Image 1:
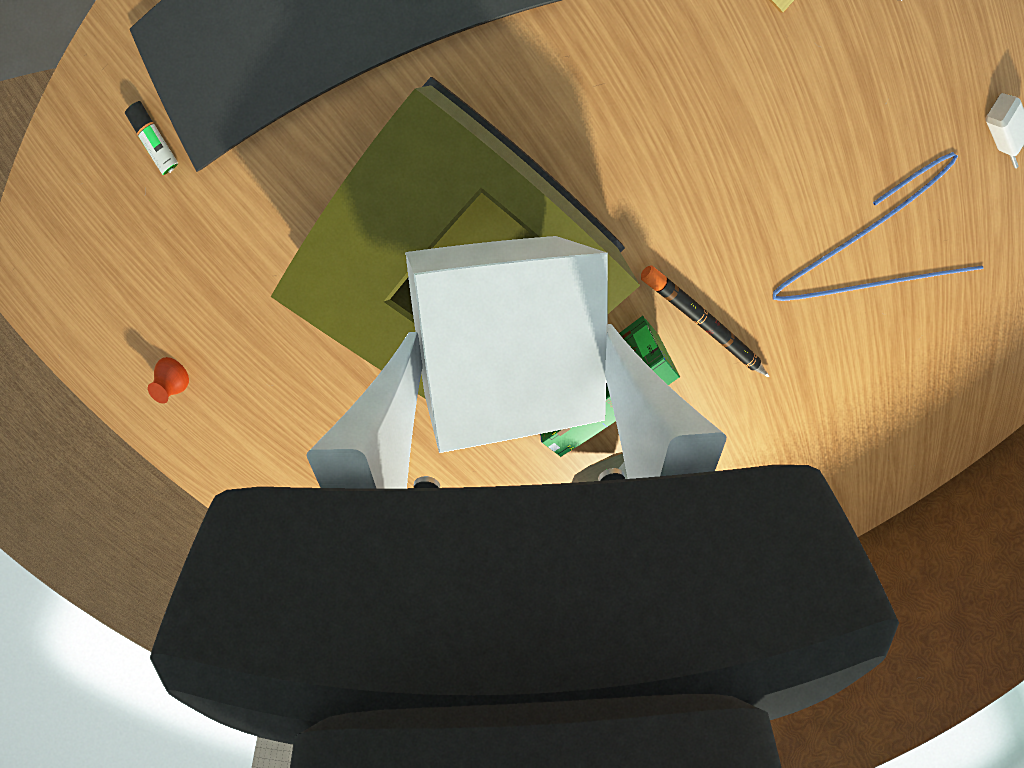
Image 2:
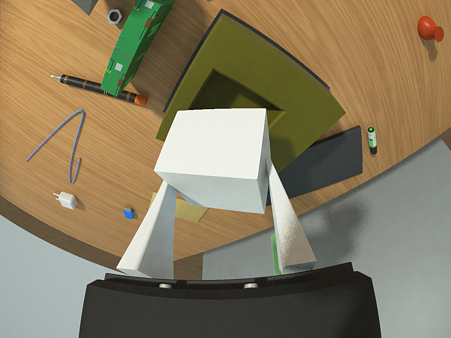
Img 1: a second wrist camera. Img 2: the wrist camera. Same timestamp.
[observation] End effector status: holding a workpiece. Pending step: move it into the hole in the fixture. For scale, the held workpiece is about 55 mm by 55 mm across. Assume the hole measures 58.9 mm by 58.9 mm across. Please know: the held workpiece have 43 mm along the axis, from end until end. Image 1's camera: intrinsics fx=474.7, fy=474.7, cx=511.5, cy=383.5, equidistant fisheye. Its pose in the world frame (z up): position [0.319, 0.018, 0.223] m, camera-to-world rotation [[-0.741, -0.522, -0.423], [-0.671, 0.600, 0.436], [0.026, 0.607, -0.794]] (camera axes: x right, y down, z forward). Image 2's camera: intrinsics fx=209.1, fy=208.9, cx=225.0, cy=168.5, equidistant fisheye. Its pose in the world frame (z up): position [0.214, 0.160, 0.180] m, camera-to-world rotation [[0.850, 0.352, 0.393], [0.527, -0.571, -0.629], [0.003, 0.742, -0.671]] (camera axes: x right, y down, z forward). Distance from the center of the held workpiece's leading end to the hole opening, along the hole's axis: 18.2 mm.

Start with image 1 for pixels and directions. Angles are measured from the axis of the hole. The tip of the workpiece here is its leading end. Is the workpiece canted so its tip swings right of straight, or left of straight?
Left

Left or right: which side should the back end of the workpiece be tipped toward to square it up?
Left

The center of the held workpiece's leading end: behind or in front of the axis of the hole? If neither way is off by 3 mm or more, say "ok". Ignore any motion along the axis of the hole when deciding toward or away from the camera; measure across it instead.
ok

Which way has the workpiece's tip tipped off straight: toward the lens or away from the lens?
Away from the lens, by 14°.

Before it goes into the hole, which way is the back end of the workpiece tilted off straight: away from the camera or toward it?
The back end is tilted 14° toward the camera.
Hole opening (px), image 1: (489, 293)
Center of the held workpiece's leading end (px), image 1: (488, 315)
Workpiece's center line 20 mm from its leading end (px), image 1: (501, 331)
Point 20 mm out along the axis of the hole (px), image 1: (488, 317)
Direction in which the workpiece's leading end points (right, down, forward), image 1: [-0.26, -0.39, 0.88]
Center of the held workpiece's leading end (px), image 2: (229, 136)
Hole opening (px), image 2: (228, 121)
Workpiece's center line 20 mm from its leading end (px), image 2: (223, 161)
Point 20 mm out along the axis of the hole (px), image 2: (228, 138)
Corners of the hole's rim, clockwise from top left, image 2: (214, 71), (283, 112), (238, 159), (177, 132)
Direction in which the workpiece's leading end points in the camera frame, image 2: [0.19, -0.88, 0.44]
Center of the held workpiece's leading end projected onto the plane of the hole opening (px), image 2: (228, 121)
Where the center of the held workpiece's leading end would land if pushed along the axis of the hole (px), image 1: (489, 294)
